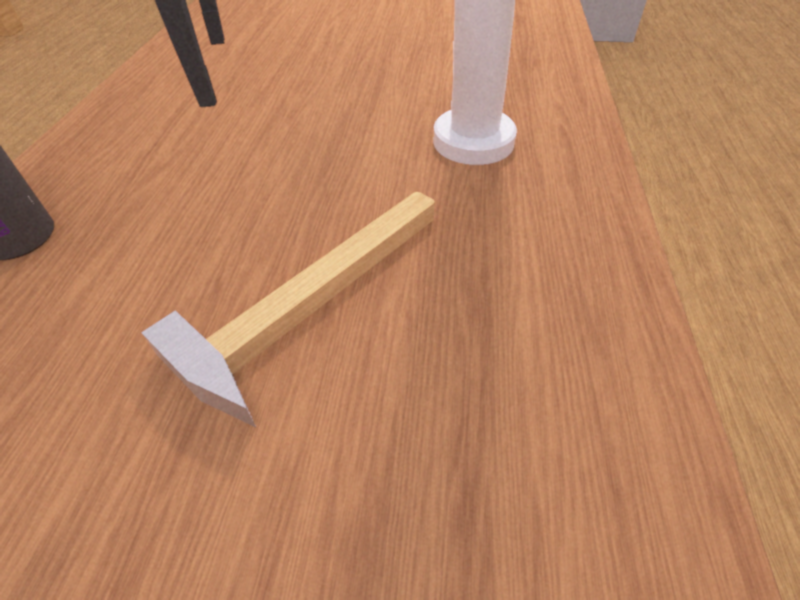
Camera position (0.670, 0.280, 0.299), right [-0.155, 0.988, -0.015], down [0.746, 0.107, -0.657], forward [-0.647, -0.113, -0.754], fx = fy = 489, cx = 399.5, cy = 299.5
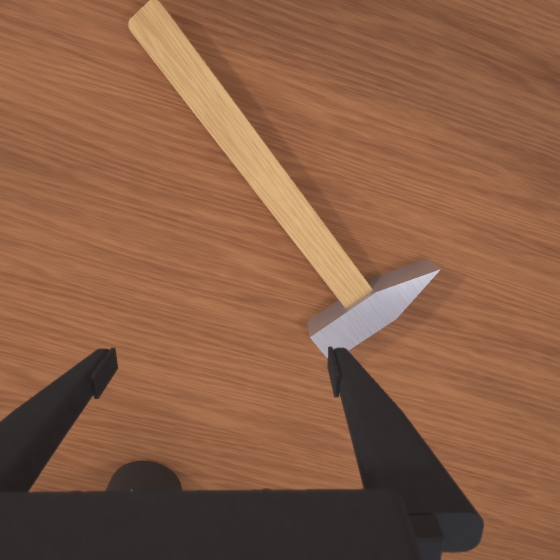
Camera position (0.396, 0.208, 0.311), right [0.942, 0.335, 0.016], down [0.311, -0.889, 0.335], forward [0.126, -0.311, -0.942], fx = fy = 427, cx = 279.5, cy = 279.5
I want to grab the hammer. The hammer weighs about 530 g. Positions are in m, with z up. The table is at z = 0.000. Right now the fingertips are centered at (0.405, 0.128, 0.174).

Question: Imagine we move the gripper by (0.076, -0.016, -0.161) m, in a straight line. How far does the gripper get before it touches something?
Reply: About 0.164 m

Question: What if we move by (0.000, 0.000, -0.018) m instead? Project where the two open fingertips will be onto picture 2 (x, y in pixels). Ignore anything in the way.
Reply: (132, 334) and (322, 334)

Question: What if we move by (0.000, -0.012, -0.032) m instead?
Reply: (137, 344) and (309, 344)
